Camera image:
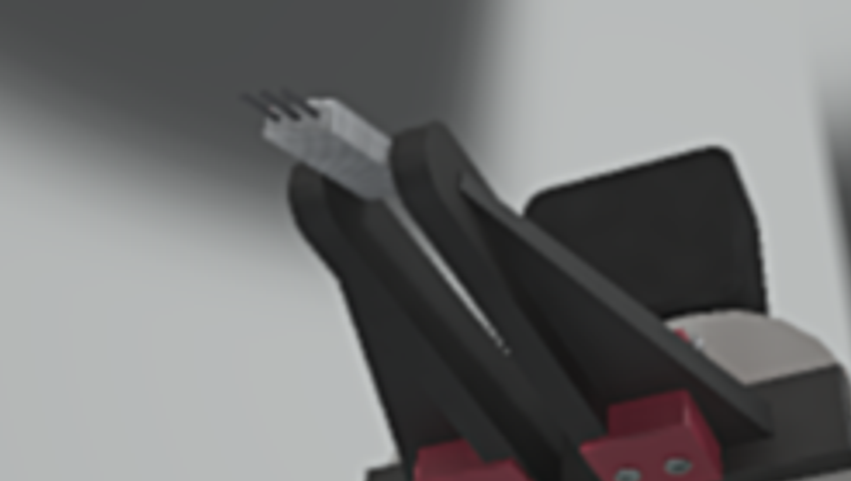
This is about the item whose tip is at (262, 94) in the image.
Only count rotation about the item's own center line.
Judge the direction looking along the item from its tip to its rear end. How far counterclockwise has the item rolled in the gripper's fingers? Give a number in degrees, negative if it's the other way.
-12.1

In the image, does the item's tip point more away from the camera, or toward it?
Toward
